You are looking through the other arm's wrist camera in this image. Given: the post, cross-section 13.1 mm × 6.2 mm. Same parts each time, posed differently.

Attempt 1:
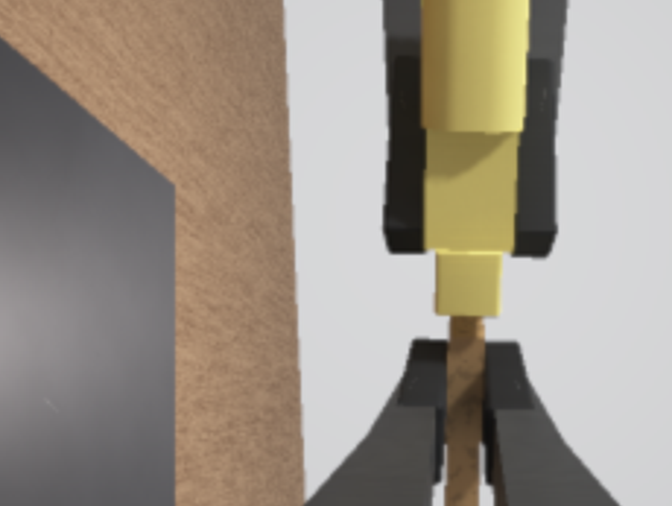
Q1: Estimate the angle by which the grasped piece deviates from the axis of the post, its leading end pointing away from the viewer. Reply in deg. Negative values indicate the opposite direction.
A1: 0
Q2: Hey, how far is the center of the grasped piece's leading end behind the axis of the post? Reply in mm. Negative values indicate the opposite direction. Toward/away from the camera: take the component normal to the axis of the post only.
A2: 0.0
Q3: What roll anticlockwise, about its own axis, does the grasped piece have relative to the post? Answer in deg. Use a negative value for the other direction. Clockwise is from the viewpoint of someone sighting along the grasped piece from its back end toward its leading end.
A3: 0

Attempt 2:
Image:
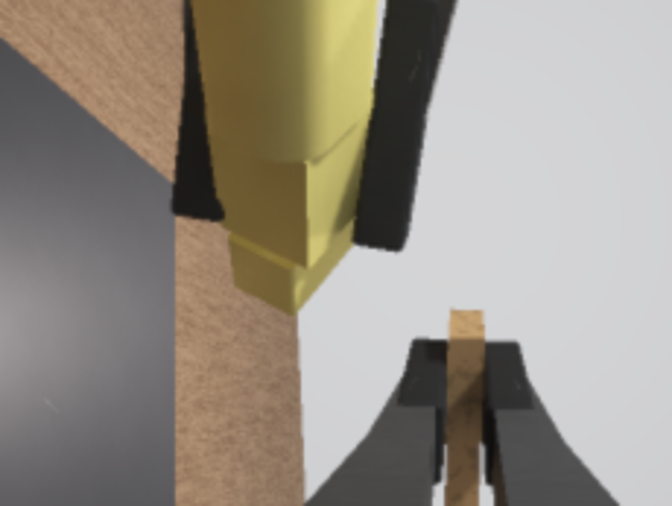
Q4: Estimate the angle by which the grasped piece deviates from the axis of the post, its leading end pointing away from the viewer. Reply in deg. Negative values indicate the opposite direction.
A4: 33
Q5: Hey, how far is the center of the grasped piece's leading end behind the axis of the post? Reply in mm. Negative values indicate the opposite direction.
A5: -12.8
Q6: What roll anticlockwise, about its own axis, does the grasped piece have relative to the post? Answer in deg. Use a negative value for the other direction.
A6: -23

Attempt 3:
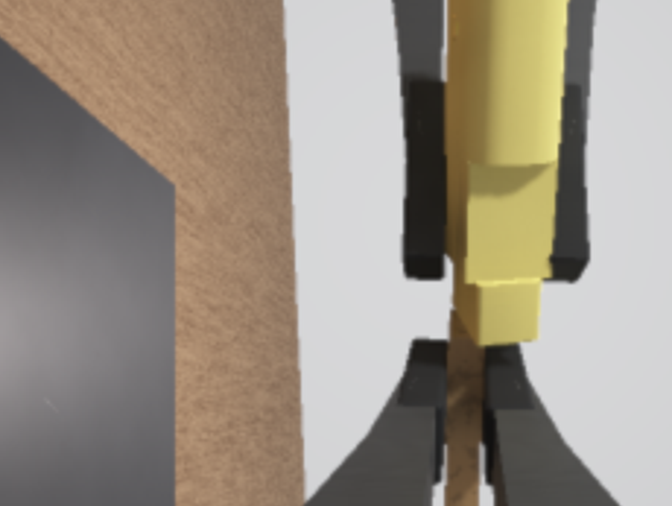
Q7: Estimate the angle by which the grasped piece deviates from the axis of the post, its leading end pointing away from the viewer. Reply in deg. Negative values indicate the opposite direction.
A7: 3
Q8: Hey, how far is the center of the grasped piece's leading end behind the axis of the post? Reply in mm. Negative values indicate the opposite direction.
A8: -0.6
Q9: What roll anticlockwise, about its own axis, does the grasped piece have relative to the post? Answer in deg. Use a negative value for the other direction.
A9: 15

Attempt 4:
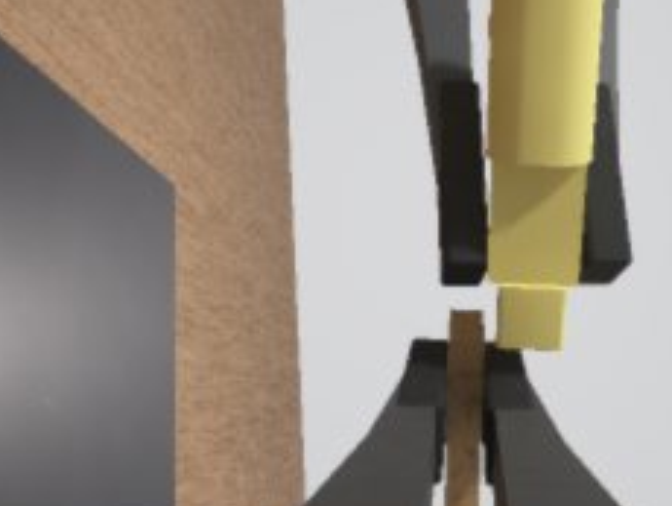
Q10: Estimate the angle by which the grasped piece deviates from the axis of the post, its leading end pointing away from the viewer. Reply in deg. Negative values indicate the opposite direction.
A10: 2
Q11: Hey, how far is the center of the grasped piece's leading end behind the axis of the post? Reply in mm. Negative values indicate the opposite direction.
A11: -3.2
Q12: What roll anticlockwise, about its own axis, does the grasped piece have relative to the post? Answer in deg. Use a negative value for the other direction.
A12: -3

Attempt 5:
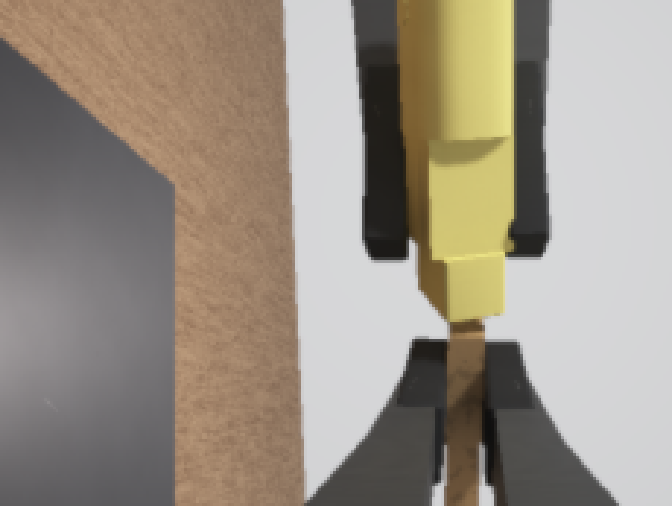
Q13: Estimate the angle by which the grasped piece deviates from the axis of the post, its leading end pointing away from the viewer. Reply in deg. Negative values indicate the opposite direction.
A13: 1
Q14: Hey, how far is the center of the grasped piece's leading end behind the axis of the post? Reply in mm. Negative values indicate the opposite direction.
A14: 2.1
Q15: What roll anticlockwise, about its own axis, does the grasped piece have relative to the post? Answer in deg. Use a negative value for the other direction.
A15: 20

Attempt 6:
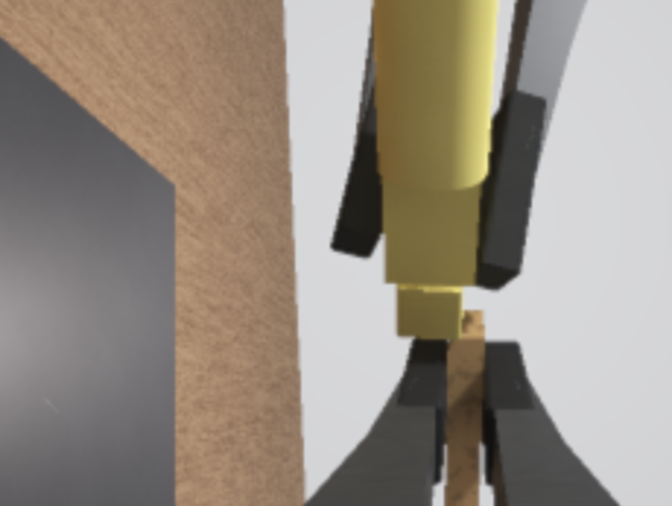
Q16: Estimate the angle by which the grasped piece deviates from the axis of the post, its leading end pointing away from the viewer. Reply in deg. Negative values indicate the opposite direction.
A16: 21
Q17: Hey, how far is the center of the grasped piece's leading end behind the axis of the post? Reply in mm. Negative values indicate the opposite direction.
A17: 0.1
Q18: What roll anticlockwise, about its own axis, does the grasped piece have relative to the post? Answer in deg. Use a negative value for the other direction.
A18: -1
